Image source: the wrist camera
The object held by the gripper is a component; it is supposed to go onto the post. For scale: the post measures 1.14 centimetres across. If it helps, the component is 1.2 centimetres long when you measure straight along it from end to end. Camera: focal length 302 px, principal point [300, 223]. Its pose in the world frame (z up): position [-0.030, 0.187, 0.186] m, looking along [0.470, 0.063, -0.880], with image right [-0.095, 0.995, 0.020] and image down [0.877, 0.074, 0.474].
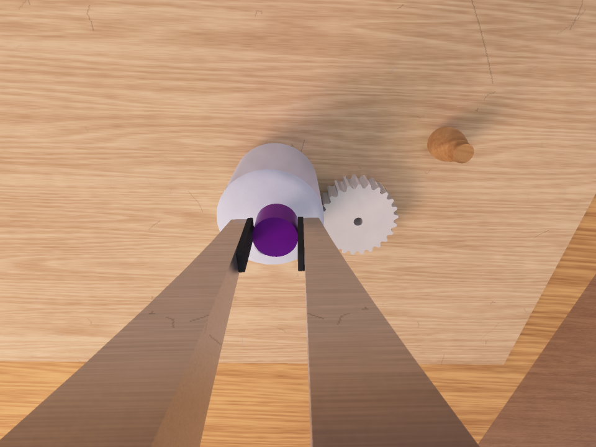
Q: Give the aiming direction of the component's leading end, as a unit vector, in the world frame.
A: [0.01, 0.01, -1.00]
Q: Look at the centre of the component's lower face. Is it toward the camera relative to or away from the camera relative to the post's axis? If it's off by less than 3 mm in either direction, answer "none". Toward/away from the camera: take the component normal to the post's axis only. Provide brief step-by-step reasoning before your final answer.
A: Leading end at [277, 222], post at [267, 246]
Gap along the axis ≈ 8.6 mm
Pushed straight on, it lands at [278, 212]
Its miss has a component of 34.9 px toward the camera
Scale that way ≈ 2.05 px/mm
Offset = 34.9 / 2.05 = 17.0 mm
So: Toward
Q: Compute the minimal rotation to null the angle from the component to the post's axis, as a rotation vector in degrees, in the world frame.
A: [-1, 0, 0]
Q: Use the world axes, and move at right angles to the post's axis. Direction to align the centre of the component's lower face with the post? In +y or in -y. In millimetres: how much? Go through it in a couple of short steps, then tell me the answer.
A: Move right ≈ -2.8 mm, along [0.06, 1.00, 0.00]
Move away from the camera ≈ 17.0 mm, along [1.00, -0.06, 0.00]
y: -2.8 × 1.0 + 17.0 × -0.06 = -3.8 mm
So: -y, 3.8 mm
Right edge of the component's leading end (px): [297, 225]
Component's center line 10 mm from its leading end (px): [275, 235]
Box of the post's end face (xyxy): [254, 235, 280, 257]
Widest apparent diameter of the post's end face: 26 px
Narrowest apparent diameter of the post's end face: 22 px
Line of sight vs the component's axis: 28°
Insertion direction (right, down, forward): [-0.02, -0.47, 0.88]
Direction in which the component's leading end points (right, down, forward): [-0.01, -0.47, 0.88]
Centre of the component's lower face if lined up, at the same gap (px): [265, 257]
